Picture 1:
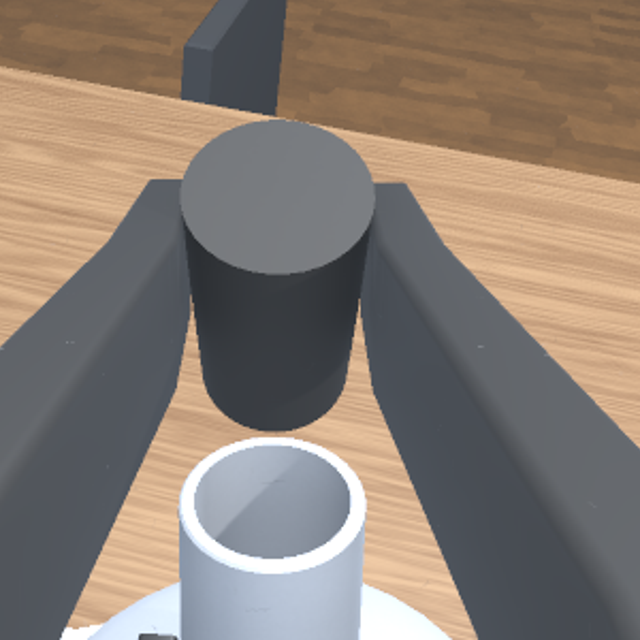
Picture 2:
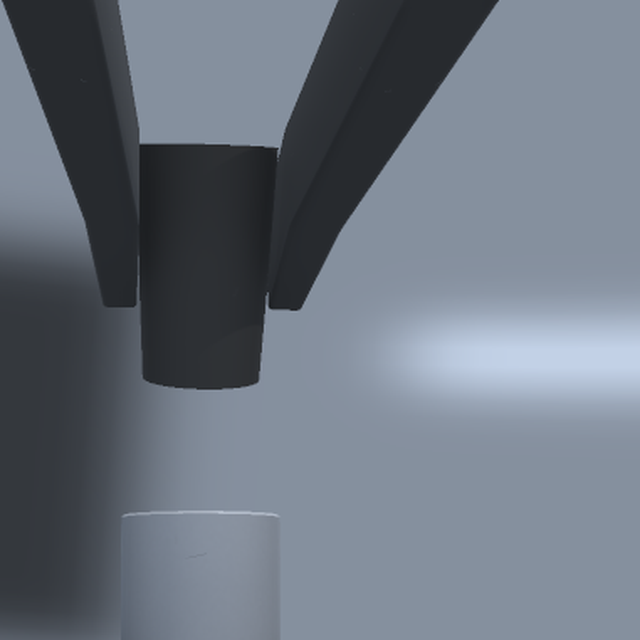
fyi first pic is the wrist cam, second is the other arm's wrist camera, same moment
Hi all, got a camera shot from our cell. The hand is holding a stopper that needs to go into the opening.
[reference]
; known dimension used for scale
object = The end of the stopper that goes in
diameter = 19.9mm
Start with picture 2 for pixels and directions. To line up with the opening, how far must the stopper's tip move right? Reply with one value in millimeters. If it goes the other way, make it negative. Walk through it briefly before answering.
Tip at (200, 378), opening at (200, 515)
Gap along the axis ≈ 21.6 mm
Pushed straight in, it lands at (200, 515)
Its miss has a component of 0.1 px right
Scale that way ≈ 6.42 px/mm
Offset = 0.1 / 6.42 = 0.0 mm
Answer: 0.0

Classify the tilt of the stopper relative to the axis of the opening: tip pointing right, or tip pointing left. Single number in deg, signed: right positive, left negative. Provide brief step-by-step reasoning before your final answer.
Tip at (200, 378)
30 mm back along its center line: (206, 178)
If it were straight, that would be at (200, 191)
The difference has a component of 5.2 px right
At about 6.5 px/mm, that's 5.2 / 6.5 = 0.8 mm
Its rear end leans asin(0.8 / 30) = 2° that way, so its tip points left
Answer: -2

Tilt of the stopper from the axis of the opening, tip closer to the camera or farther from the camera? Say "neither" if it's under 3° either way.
farther
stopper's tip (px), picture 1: (274, 365)
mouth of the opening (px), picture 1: (272, 498)
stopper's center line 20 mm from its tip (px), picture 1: (276, 271)
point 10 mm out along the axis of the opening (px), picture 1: (273, 438)
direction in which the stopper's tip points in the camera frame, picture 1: [-0.03, 0.73, 0.69]
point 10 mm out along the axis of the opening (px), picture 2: (200, 451)
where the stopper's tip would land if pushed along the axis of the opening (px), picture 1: (272, 499)
